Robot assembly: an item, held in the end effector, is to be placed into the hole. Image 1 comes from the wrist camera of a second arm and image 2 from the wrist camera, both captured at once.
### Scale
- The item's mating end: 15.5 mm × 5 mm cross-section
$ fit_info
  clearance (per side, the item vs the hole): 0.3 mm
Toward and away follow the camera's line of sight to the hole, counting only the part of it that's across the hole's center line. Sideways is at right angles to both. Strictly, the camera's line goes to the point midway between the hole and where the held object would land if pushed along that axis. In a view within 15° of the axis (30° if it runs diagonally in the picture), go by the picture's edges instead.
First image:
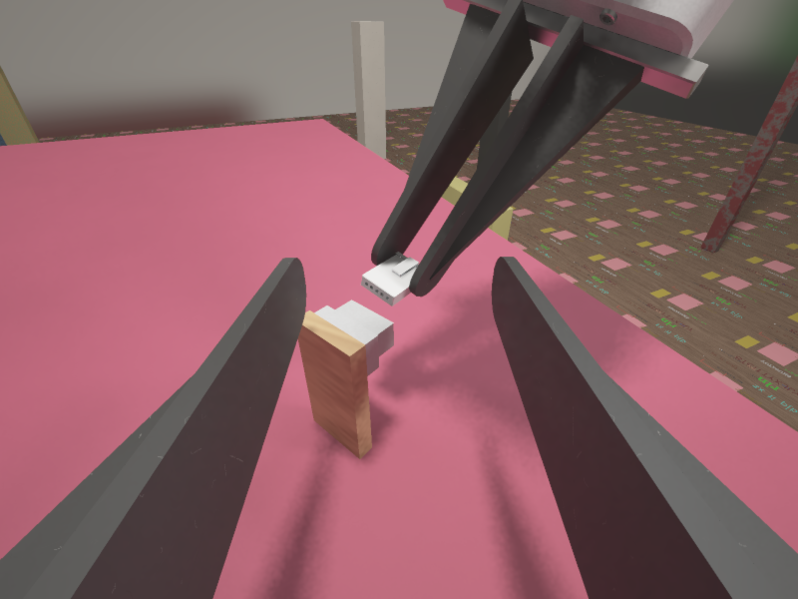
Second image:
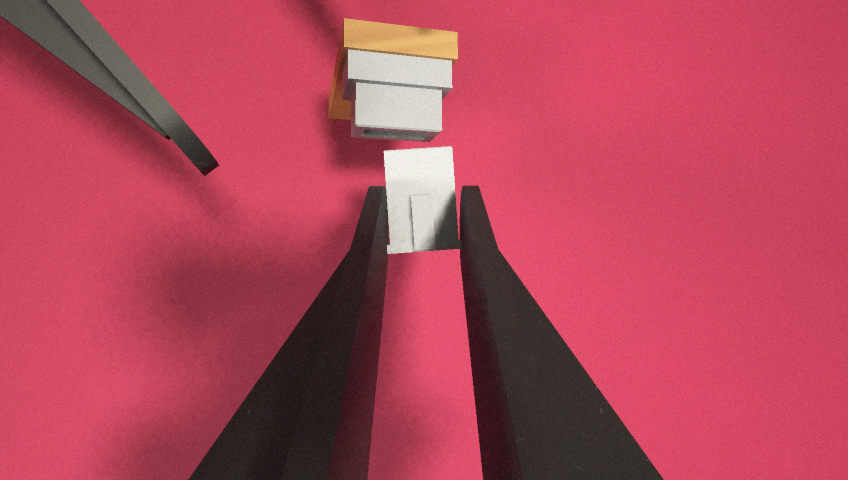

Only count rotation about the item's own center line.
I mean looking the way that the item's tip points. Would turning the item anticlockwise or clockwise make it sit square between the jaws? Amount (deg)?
anticlockwise, 1°

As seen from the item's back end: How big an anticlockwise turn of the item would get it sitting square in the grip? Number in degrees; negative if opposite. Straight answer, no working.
+1
